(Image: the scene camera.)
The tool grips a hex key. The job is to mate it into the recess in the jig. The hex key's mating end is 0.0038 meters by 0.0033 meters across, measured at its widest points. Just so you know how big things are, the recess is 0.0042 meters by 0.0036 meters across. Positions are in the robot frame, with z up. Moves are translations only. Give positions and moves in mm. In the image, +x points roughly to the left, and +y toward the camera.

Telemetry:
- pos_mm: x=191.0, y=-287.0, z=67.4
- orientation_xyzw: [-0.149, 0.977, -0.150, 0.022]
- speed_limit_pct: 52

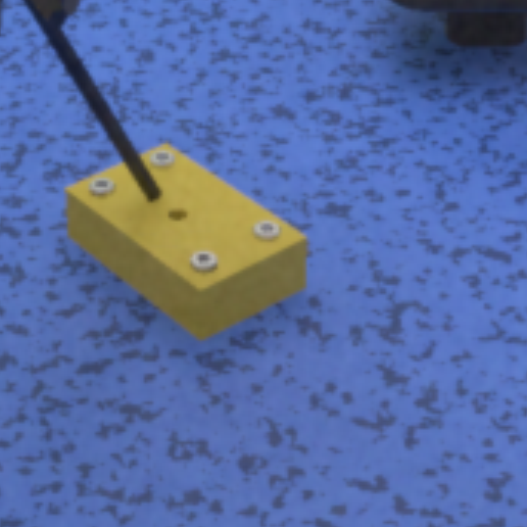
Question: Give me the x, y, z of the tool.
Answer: x=191.0, y=-287.0, z=67.4

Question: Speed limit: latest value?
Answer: 52%

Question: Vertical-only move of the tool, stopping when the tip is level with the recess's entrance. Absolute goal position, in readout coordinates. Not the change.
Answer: x=191.0, y=-287.0, z=66.4
